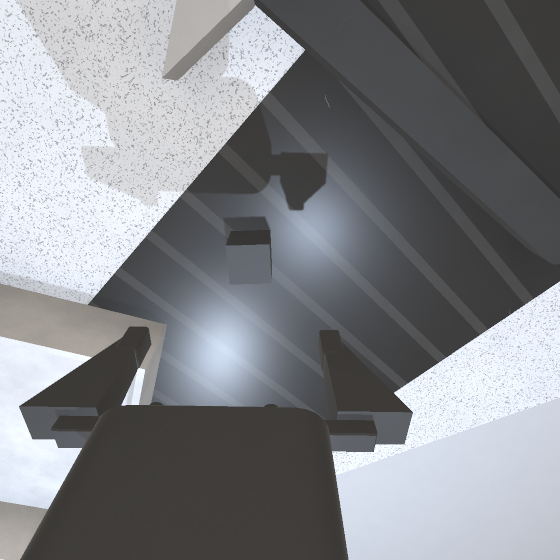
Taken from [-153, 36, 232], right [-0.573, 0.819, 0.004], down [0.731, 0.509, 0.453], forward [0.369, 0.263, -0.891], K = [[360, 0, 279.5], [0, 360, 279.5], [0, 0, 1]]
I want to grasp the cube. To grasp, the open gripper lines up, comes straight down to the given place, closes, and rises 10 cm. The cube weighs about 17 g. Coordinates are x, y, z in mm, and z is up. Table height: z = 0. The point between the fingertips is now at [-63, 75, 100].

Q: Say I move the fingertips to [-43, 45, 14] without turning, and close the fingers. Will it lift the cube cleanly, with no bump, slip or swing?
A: No
